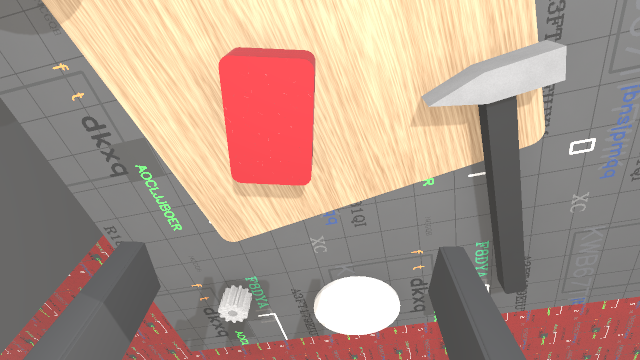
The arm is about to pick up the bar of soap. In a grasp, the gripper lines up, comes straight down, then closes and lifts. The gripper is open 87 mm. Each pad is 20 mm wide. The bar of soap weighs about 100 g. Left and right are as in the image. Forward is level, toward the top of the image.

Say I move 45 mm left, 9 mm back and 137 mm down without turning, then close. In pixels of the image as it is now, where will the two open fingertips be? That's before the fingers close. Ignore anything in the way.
(180, 123) and (308, 124)

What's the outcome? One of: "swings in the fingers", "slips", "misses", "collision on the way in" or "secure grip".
collision on the way in

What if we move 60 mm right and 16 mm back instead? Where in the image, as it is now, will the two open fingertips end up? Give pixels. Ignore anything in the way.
(342, 302) and (605, 307)

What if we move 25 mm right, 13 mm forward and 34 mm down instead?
(249, 174) and (481, 176)
